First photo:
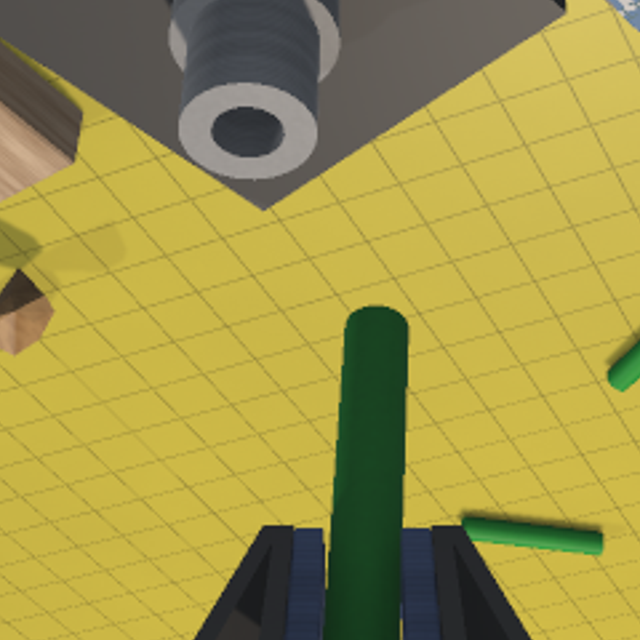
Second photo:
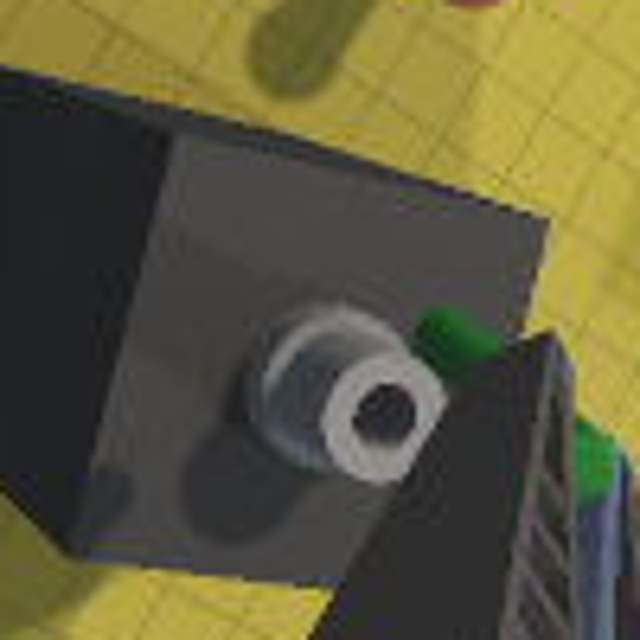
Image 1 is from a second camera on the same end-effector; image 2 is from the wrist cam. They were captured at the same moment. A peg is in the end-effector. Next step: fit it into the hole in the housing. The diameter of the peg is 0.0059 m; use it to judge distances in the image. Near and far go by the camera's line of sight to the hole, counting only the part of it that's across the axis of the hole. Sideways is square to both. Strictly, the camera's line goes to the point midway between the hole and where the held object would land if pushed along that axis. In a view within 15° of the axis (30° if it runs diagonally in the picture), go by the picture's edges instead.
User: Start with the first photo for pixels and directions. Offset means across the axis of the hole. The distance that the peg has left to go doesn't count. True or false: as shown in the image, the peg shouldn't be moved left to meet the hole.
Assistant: False
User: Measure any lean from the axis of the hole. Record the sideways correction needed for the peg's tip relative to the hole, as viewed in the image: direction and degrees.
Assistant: Left, 2°
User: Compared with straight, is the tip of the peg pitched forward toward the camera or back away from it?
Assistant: The tip is pitched back away from the camera.
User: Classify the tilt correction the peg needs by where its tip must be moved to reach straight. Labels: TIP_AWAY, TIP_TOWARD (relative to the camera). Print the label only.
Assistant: TIP_TOWARD
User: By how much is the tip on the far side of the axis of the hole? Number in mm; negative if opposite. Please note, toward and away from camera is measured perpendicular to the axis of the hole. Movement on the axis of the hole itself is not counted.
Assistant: 3.4
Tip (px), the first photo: (376, 328)
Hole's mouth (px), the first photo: (247, 132)
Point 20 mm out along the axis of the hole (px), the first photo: (236, 291)
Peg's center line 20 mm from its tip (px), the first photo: (368, 501)
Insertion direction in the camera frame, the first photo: [0.01, -0.73, 0.68]
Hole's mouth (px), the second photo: (385, 417)
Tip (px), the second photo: (441, 337)
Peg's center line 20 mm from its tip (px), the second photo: (516, 404)
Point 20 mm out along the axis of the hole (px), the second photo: (465, 464)
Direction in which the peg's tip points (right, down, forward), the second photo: [-0.42, -0.21, 0.88]
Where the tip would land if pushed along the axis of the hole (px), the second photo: (357, 298)
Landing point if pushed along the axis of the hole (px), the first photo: (376, 160)
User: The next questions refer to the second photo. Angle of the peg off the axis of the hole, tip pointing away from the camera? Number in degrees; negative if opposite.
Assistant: 1
